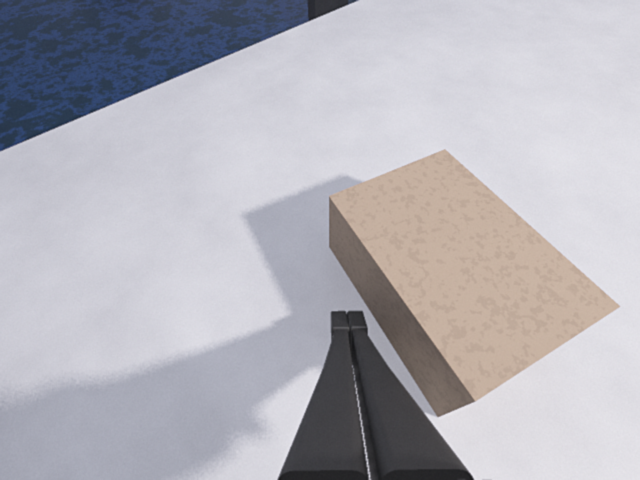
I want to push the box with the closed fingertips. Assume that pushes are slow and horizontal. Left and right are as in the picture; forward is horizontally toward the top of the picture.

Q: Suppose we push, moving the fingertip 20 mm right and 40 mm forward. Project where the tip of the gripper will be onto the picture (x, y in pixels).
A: (378, 258)

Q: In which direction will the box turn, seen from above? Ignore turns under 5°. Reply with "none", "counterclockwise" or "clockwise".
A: clockwise
